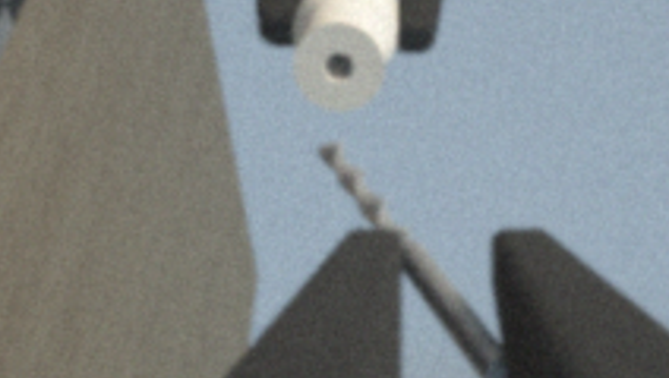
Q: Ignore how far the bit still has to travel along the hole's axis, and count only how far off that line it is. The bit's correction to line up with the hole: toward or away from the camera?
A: Toward
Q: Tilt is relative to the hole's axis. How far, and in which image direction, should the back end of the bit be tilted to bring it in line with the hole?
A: 19° to the left
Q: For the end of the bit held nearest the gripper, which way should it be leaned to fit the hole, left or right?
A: left
